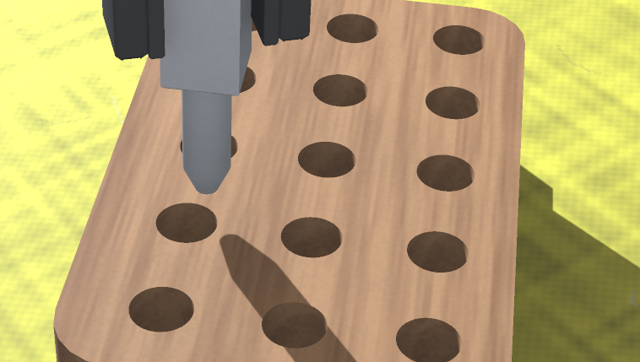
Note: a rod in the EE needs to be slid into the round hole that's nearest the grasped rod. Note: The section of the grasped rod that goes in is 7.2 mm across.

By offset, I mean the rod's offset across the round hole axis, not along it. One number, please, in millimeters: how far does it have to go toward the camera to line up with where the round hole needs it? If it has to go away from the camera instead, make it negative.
+3 mm
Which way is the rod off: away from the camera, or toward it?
away
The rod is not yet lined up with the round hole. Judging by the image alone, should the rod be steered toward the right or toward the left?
Toward the left
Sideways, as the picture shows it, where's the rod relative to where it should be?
Too far right
